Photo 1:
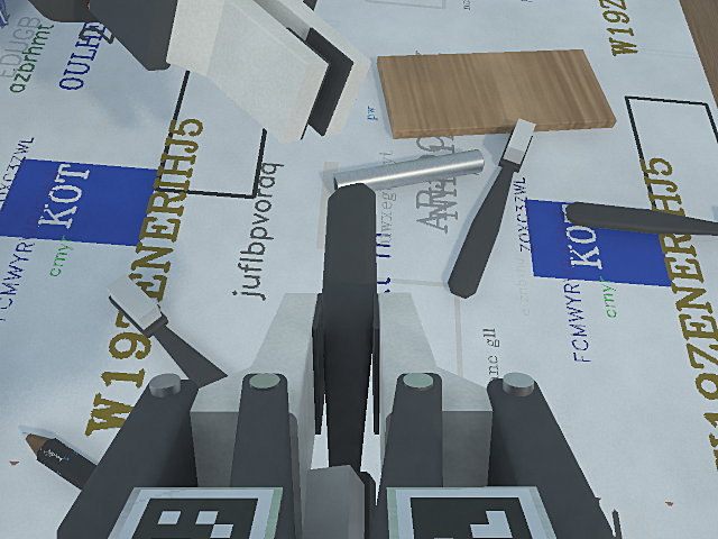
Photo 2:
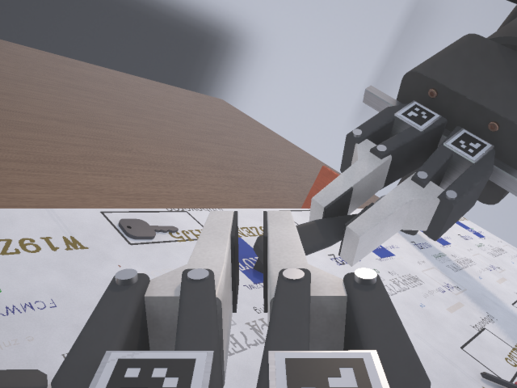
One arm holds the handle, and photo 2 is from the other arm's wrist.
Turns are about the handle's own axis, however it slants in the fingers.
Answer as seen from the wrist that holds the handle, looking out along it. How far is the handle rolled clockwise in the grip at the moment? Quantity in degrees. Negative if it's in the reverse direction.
-16.2
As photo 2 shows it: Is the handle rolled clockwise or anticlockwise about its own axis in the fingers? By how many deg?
Clockwise, 16.2°
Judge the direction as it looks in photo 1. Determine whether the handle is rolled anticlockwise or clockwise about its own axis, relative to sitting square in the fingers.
Anticlockwise
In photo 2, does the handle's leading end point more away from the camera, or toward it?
Toward
